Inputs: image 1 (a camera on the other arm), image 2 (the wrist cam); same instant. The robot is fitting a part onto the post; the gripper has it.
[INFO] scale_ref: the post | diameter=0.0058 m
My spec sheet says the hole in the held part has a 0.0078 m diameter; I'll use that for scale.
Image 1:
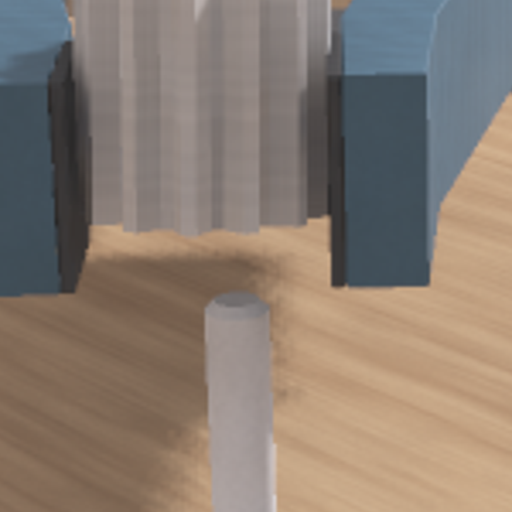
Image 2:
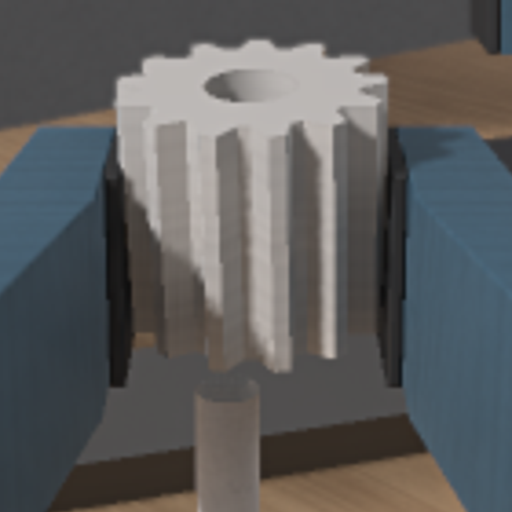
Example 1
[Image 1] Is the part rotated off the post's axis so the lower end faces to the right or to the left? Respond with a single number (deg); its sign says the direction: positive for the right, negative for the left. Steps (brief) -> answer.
Lower end at (203, 211)
10 mm back along its center line: (202, 99)
If it were straight, that would be at (199, 102)
The difference has a component of 3.7 px to the right
At about 11.43 px/mm, that's 3.7 / 11.43 = 0.3 mm
Its upper end leans asin(0.3 / 10) = 2° that way, so its lower end points to the left
Answer: -2
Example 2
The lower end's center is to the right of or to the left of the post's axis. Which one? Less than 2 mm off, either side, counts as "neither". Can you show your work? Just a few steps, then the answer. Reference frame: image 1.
Lower end at (203, 211), post at (236, 299)
Gap along the axis ≈ 7.6 mm
Pushed straight on, it lands at (207, 292)
Its miss has a component of 29.0 px to the left
Scale that way ≈ 11.23 px/mm
Offset = 29.0 / 11.23 = 2.6 mm
Answer: Left
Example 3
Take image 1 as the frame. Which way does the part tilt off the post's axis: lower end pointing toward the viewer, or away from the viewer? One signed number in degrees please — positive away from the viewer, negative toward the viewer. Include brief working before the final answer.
Lower end at (203, 211)
10 mm back along its center line: (202, 99)
If it were straight, that would be at (199, 102)
The difference has a component of 3.7 px away from the viewer
At about 3.0 px/mm, that's 3.7 / 3.0 = 1.2 mm
Its upper end leans asin(1.2 / 10) = 7° that way, so its lower end points toward the viewer
Answer: -7
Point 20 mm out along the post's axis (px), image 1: (228, 81)
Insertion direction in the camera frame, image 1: [0.03, 0.95, 0.30]
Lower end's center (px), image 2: (257, 308)
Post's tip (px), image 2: (227, 380)
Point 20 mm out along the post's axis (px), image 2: (226, 165)
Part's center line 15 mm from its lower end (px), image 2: (252, 149)
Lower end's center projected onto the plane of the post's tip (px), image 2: (257, 389)
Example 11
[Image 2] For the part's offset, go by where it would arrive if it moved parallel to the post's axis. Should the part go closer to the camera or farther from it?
Farther
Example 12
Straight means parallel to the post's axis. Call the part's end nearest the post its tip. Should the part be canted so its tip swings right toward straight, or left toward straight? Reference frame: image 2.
Left
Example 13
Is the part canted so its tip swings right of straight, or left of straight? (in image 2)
Right
